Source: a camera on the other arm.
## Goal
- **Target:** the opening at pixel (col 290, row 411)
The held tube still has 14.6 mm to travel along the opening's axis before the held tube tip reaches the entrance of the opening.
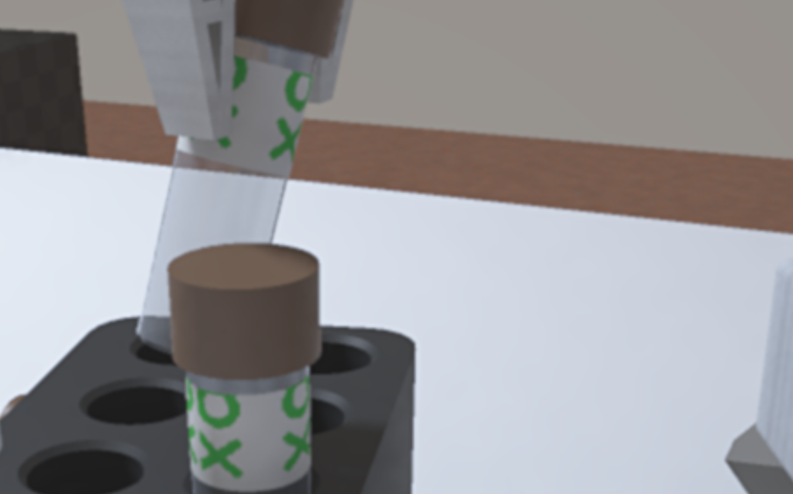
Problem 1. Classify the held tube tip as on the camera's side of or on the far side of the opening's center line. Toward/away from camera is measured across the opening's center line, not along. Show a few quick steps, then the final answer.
Leading end at [190, 348], opening at [290, 411]
Gap along the axis ≈ 14.6 mm
Pushed straight in, it lands at [194, 426]
Its miss has a component of 11.8 px towards the camera
Scale that way ≈ 2.3 px/mm
Offset = 11.8 / 2.3 = 5.1 mm
Answer: Camera's side

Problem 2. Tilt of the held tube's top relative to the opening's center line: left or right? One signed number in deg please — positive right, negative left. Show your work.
Leading end at [190, 348]
50 mm back along its center line: [259, 48]
If it were straight, that would be at [172, 42]
The difference has a component of 85.9 px right
At about 6.4 px/mm, that's 85.9 / 6.4 = 13.4 mm
Its top leans asin(13.4 / 50) = 16° that way, so its leading end points left
Answer: +16

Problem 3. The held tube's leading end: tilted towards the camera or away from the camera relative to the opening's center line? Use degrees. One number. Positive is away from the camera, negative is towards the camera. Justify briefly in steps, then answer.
If it were straight, the held tube would be seen about 69° from end-on
It's seen about 79° from end-on
Its top leans 79 - 69 = 10° away from the camera, so its leading end points towards the camera
Answer: -10
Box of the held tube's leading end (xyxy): [141, 334, 238, 363]
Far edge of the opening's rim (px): [287, 389]
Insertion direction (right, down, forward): [0.03, 0.89, 0.46]
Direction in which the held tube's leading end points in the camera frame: [-0.23, 0.93, 0.29]
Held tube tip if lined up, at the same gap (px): [288, 334]
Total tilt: 18°
